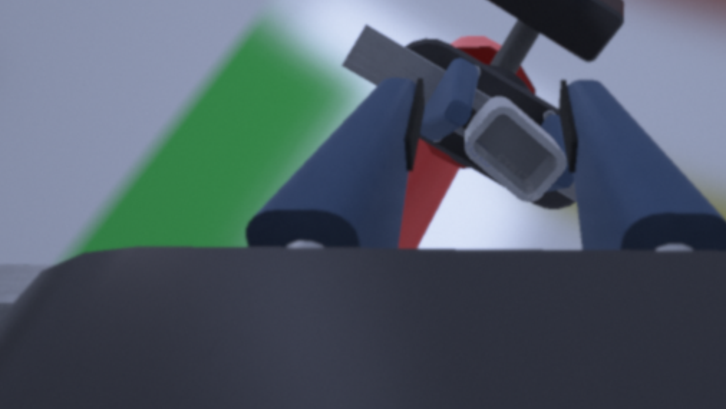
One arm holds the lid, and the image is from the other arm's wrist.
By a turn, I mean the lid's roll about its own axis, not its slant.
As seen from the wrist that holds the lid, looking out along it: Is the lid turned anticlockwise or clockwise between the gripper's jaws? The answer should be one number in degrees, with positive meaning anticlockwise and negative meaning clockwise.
10

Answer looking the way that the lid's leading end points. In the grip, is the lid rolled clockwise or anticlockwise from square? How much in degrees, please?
Anticlockwise, 10 degrees
